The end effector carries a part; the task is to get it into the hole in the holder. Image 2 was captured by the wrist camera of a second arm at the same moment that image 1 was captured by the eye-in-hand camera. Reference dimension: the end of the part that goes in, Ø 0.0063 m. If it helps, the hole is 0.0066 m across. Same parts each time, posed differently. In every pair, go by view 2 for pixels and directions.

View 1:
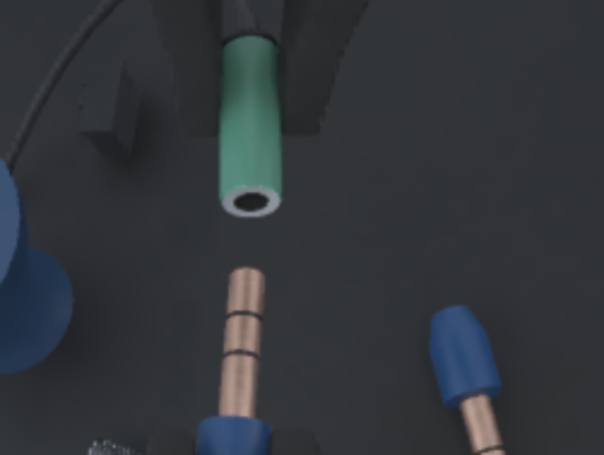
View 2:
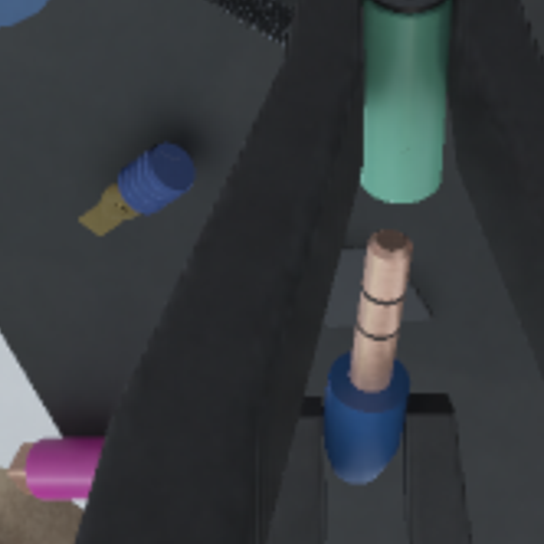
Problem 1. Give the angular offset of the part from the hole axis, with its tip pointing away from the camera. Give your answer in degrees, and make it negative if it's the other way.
+0.5
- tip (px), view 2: x=391, y=240
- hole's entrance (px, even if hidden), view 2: x=399, y=177
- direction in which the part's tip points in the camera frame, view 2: [0.09, -0.79, -0.61]

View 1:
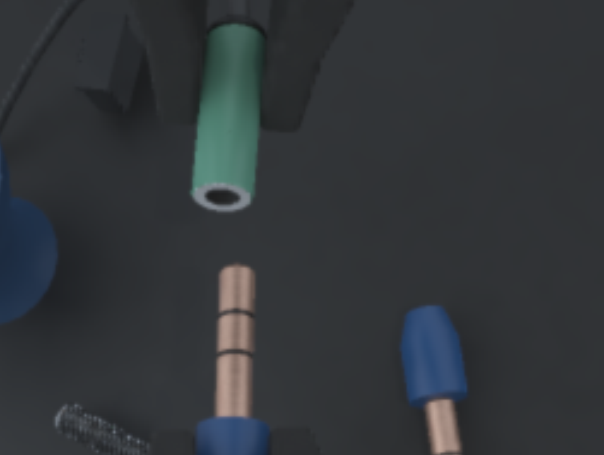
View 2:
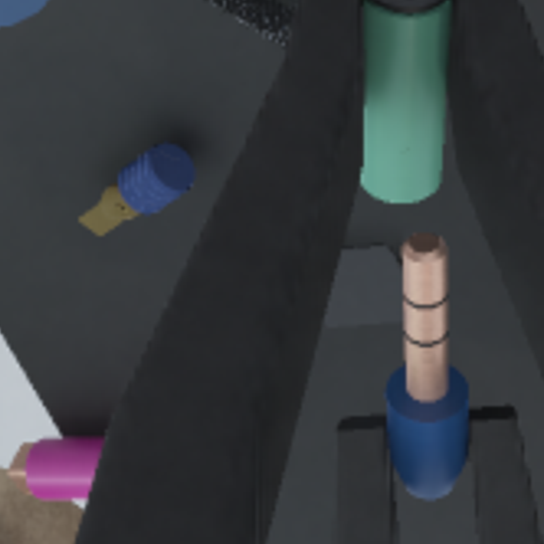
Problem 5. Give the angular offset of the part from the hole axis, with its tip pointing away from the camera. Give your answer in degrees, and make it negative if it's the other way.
+2.8
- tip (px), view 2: x=424, y=242
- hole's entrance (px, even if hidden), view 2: x=399, y=177
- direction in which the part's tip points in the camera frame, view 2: [-0.05, -0.82, -0.57]

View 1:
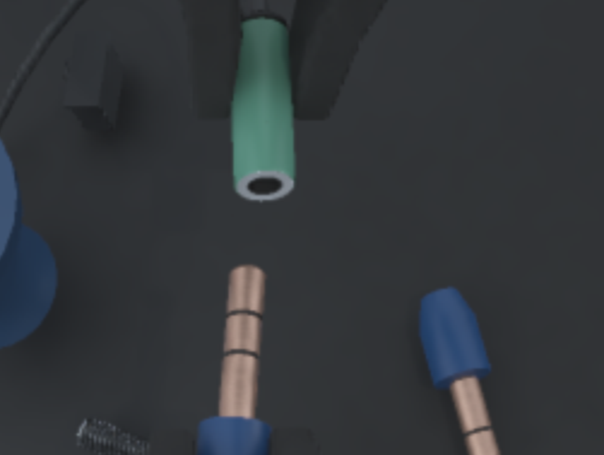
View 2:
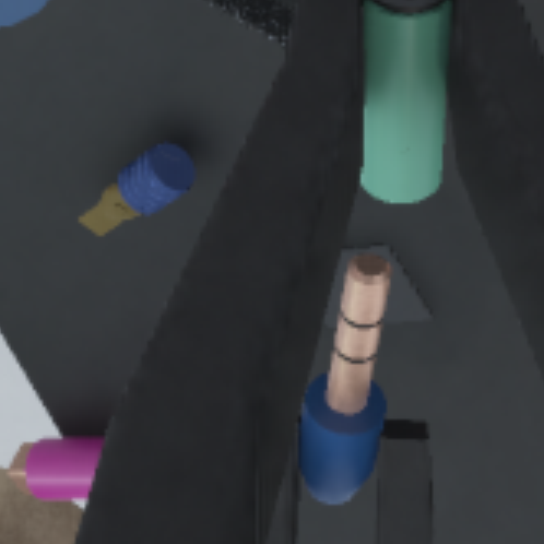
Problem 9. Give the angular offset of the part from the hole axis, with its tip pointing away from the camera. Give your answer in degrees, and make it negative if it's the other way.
+0.5
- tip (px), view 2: x=370, y=264
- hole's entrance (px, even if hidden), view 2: x=399, y=177
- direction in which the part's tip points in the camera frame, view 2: [0.11, -0.79, -0.61]

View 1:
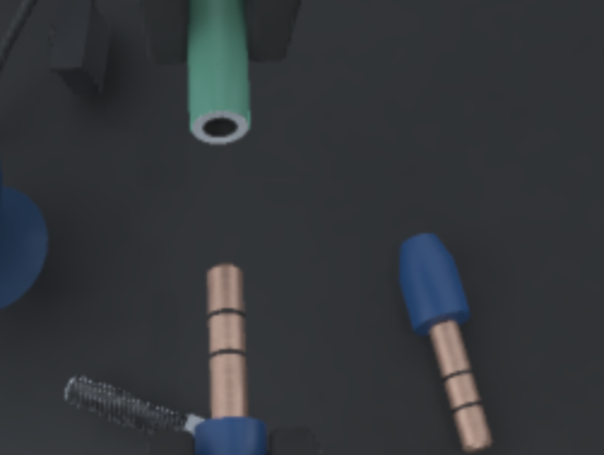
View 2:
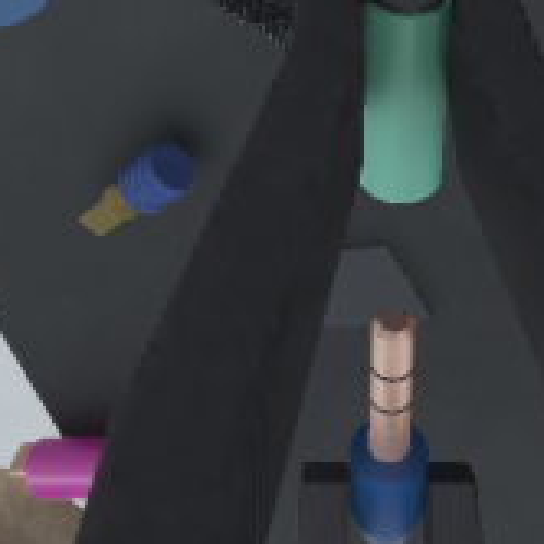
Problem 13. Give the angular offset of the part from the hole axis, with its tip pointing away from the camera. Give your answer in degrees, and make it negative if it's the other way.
0.0
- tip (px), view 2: x=394, y=320
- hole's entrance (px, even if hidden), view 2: x=399, y=177
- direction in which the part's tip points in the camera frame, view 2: [0.00, -0.79, -0.61]

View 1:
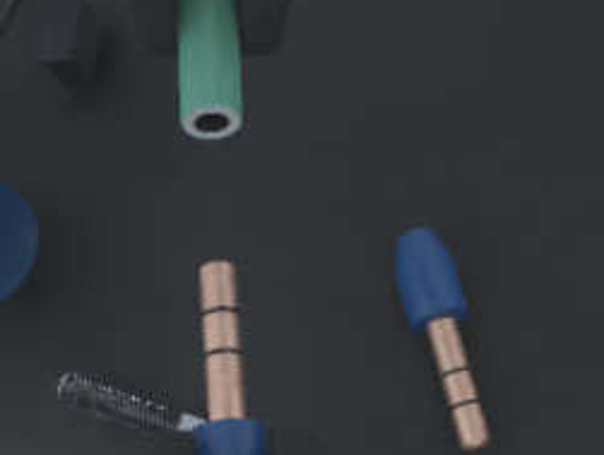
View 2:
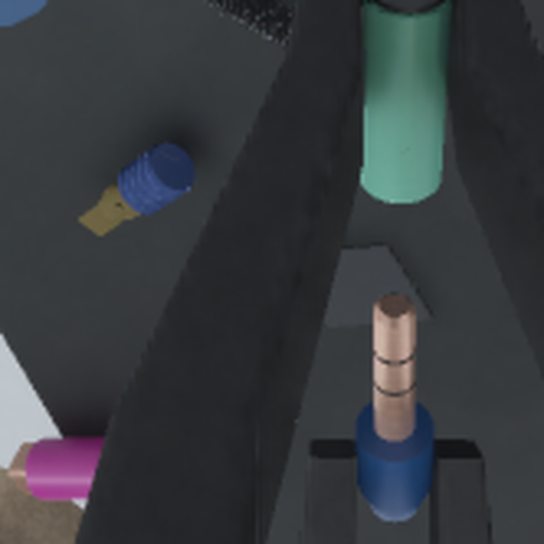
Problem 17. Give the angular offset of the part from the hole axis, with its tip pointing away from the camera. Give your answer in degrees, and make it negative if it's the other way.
-3.0
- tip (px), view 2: x=394, y=306
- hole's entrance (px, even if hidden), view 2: x=399, y=177
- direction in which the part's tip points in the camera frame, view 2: [-0.03, -0.76, -0.65]
